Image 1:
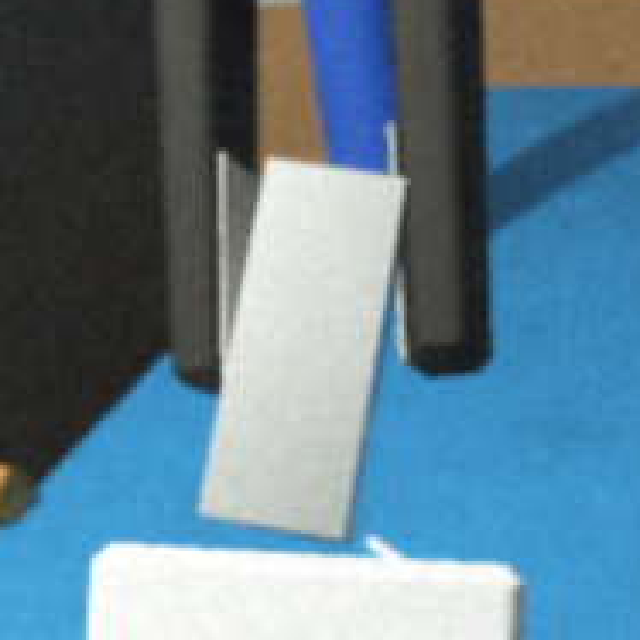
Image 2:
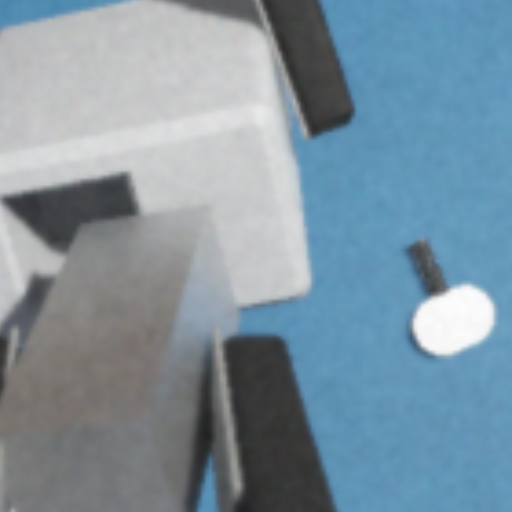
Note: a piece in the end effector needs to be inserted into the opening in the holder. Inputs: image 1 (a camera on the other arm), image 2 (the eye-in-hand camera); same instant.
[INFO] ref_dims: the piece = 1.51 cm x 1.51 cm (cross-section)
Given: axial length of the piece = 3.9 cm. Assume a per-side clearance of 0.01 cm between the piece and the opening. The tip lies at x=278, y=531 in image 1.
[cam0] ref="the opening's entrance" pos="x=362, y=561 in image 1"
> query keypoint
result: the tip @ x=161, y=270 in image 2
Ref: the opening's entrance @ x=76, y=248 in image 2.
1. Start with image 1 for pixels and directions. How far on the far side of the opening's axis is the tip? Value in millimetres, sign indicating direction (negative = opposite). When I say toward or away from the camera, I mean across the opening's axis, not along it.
4

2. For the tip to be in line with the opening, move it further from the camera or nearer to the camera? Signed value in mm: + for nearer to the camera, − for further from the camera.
4

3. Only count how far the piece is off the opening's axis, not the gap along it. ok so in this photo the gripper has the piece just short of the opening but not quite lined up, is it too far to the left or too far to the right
too far to the left

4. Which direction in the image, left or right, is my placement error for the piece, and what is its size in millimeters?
Left, 9 mm

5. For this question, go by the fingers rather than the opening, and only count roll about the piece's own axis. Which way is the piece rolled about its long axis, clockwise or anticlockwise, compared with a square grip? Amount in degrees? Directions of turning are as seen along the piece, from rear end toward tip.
anticlockwise, 16.2°

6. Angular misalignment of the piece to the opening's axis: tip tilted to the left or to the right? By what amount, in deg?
left, 7.2°

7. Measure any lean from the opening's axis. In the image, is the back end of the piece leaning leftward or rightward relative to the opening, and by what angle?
Rightward, 7.2°

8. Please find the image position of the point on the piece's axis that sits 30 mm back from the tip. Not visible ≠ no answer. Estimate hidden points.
x=327, y=265

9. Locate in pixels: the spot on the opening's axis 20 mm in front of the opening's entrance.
x=372, y=373

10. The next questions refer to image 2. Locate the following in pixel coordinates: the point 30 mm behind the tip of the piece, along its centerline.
x=107, y=432

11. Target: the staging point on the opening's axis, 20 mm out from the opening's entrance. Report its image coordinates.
x=55, y=340

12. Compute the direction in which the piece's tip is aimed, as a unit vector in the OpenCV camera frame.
[0.22, -0.33, 0.92]

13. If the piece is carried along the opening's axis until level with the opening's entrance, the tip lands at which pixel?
x=162, y=258

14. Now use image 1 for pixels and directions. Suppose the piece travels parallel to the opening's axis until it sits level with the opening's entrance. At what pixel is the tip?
x=276, y=558

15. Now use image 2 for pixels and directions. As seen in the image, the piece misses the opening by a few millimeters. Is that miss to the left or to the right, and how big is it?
To the right, 10 mm

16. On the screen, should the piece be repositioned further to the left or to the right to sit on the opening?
It should be repositioned further to the left.
